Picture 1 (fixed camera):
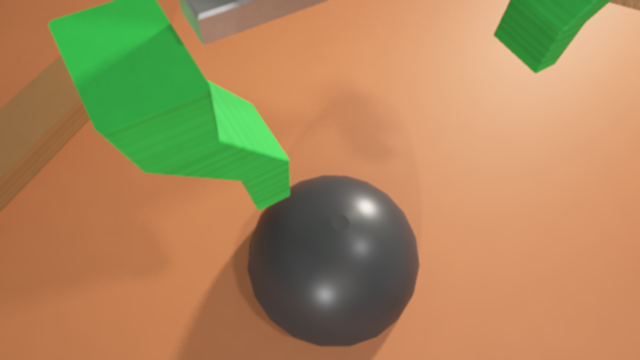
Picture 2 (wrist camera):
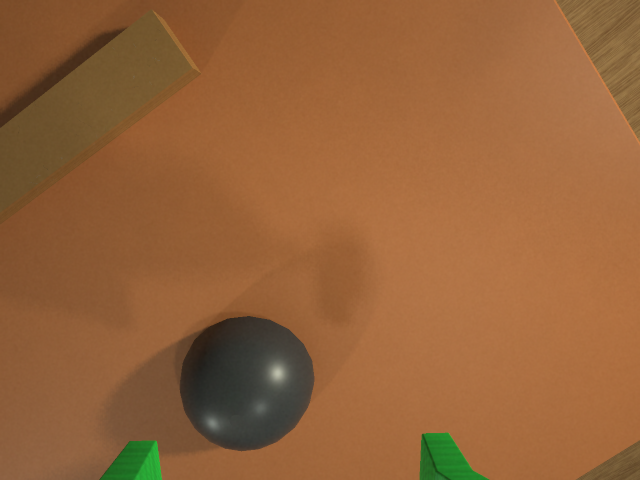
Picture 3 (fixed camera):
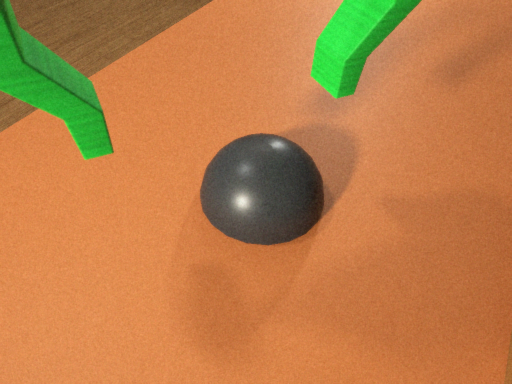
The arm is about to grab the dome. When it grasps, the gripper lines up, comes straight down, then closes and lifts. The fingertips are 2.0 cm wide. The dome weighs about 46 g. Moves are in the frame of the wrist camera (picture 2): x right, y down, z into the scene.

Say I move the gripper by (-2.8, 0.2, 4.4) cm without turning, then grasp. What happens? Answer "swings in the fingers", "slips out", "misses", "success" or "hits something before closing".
slips out

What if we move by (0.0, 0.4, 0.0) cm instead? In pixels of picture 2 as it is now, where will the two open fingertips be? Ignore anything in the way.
(160, 477) and (420, 470)

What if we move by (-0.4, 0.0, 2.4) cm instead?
(175, 431) and (395, 425)

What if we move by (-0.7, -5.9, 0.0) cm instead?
(140, 292) and (400, 286)
